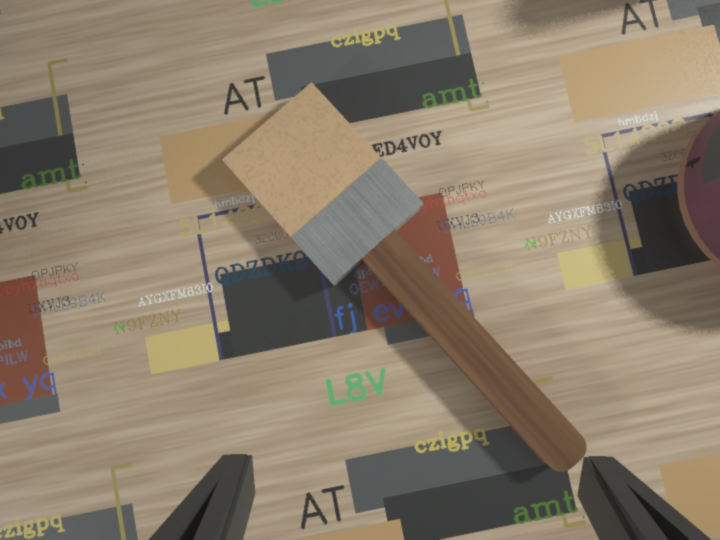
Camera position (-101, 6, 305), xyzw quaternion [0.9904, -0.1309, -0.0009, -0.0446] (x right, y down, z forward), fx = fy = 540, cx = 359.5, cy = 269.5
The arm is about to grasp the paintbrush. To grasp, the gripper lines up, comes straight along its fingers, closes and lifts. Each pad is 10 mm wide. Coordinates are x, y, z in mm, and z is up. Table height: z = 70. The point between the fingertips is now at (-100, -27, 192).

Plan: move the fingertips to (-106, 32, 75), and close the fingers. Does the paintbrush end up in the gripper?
No

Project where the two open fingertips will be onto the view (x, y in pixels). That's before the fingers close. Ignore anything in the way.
(263, 262) and (417, 262)

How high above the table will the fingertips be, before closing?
5 mm

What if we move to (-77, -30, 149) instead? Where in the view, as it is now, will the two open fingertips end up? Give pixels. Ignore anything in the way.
(365, 419) and (600, 420)

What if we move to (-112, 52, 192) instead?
(110, 125) and (416, 124)

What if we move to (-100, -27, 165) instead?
(276, 443) and (538, 444)

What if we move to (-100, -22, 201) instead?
(237, 459) and (590, 462)
